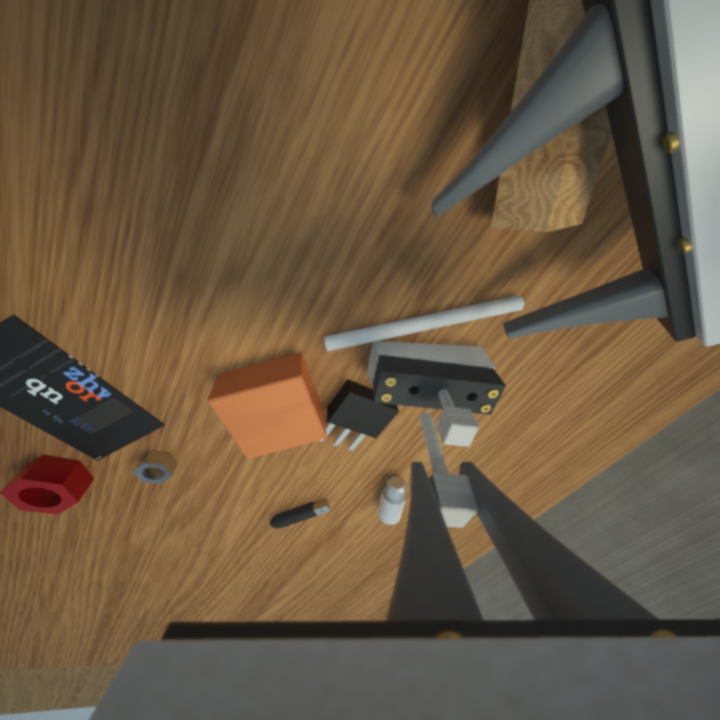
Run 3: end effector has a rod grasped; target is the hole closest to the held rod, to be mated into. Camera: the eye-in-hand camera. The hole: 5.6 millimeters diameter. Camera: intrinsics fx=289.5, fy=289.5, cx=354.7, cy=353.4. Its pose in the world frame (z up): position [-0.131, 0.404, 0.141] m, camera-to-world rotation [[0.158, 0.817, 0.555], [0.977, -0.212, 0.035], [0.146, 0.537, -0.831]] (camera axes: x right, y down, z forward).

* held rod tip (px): (425, 416)
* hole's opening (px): (414, 390)
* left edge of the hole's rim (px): (408, 392)
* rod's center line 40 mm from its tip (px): (451, 513)
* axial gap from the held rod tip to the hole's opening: 24.8 mm
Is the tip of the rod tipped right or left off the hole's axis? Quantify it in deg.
right, 1.2°
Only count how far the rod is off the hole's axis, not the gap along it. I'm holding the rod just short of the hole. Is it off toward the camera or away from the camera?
It's off toward the camera.
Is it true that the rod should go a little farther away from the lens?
Yes
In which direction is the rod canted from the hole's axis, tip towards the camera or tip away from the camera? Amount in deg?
towards, 5.5°
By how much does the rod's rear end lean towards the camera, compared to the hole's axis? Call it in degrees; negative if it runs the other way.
-5.5
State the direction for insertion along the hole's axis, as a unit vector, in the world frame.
[0.04, 0.13, -0.99]
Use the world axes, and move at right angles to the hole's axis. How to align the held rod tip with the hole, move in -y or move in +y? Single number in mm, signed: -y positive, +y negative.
0.7
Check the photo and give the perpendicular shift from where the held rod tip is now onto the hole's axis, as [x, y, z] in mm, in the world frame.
[5.6, -0.7, 0.1]
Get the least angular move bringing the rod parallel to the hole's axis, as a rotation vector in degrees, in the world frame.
[0, -6, -1]
